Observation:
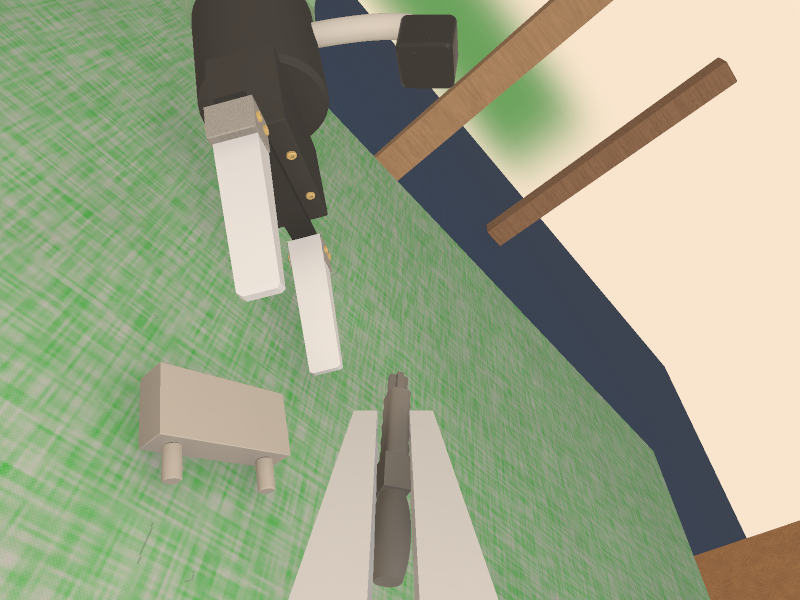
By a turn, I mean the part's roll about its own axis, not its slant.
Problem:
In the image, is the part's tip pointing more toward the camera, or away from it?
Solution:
away

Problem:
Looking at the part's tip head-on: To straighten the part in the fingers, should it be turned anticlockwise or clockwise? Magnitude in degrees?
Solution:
clockwise, 17.9°
